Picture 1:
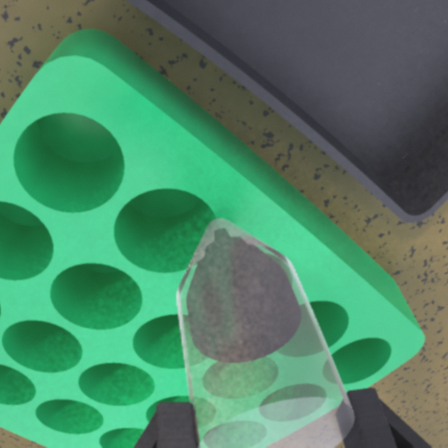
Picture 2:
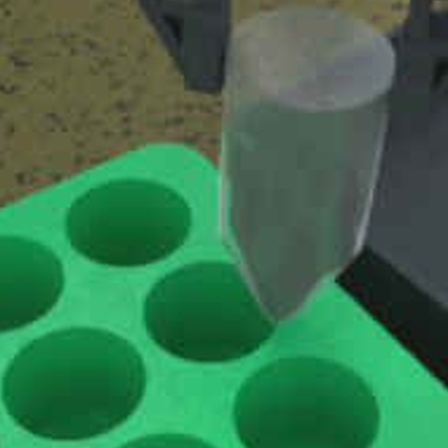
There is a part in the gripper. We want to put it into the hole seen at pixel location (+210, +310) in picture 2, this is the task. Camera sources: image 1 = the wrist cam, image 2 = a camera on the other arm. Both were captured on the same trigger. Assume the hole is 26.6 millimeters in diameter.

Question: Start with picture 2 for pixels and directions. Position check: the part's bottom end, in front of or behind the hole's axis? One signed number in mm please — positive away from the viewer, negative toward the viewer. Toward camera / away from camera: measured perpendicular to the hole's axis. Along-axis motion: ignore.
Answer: -1

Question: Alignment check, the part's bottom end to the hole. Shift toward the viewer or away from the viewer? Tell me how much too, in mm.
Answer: 1 mm away

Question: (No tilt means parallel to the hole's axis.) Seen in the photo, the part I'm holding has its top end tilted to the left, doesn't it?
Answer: No

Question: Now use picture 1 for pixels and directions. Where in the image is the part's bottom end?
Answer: (219, 229)

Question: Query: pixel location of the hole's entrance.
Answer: (166, 233)

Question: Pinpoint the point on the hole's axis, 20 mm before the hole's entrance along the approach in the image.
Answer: (168, 286)

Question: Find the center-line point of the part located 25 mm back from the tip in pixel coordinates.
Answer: (239, 298)

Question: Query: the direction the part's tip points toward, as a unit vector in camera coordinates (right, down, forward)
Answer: [-0.05, -0.52, 0.86]

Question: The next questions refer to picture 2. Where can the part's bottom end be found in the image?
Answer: (280, 311)

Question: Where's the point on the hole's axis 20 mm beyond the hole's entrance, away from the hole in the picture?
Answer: (208, 236)

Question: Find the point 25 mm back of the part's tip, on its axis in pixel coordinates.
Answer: (291, 218)

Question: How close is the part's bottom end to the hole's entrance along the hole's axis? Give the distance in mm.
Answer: 1 mm

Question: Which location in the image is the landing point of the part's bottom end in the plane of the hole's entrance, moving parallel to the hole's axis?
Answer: (280, 315)

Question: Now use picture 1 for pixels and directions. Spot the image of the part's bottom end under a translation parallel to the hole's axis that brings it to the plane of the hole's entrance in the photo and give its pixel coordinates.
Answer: (218, 226)
